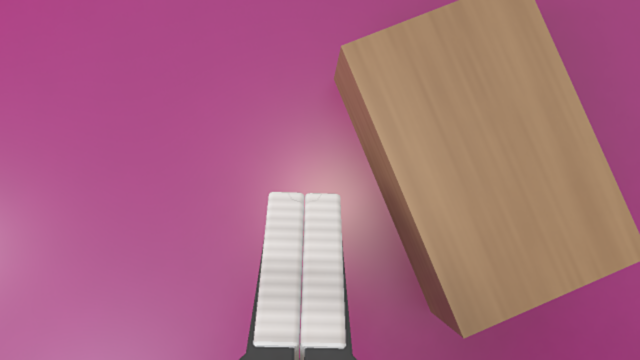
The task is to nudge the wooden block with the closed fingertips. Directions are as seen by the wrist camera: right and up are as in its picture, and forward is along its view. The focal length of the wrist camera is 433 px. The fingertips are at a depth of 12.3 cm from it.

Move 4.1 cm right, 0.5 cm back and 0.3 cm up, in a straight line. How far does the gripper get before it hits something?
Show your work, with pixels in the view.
Path of the gripper's tip: (304, 216) to (452, 207)
Height above the table: 2.3 cm to 3.0 cm
After 1.9 cm, a finger hits the wooden block at (408, 205).
Answer: About 1.9 cm

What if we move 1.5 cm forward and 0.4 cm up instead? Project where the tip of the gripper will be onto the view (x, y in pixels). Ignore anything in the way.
(305, 199)

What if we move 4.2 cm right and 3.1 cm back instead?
(494, 228)

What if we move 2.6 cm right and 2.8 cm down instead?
(394, 315)
